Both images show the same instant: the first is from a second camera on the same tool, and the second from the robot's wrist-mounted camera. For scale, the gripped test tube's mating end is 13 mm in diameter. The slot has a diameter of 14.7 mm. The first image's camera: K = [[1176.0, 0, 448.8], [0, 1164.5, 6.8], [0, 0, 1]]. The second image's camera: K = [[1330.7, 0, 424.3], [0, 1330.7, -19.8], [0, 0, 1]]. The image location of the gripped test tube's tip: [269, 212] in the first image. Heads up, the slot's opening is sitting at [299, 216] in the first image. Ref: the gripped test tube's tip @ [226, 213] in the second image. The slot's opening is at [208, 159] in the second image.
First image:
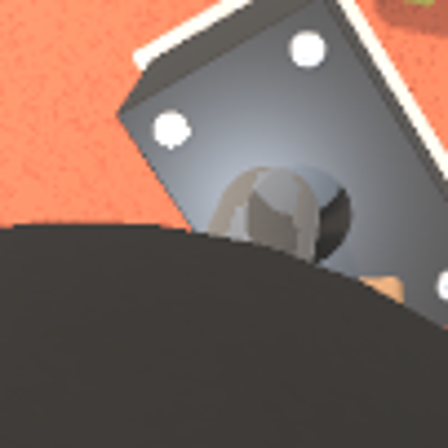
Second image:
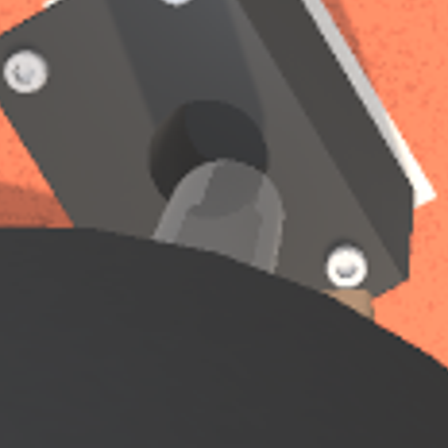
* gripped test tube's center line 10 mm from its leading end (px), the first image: [262, 236]
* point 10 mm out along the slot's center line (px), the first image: [299, 240]
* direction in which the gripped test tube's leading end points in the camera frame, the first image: [-0.07, -0.12, 0.99]
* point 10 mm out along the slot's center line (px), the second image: [192, 180]
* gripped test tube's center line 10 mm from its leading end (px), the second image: [218, 240]
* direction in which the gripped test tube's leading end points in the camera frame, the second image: [-0.05, -0.12, 0.99]
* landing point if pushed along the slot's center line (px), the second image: [239, 190]
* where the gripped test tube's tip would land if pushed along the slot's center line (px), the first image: [270, 190]
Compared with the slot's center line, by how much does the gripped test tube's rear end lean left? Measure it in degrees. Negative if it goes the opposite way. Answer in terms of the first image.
4
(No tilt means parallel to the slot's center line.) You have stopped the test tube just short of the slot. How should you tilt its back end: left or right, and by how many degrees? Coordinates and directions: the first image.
Right, 4°
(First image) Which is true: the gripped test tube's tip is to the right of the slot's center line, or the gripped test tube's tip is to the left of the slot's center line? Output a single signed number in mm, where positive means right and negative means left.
-3.9
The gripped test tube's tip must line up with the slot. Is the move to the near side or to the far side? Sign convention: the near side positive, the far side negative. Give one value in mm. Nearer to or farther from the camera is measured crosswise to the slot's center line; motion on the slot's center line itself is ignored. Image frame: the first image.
-3.8
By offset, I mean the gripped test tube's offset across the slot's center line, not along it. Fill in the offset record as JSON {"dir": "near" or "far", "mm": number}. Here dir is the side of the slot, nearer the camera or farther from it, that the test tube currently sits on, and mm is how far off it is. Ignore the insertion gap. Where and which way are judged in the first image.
{"dir": "near", "mm": 3.8}
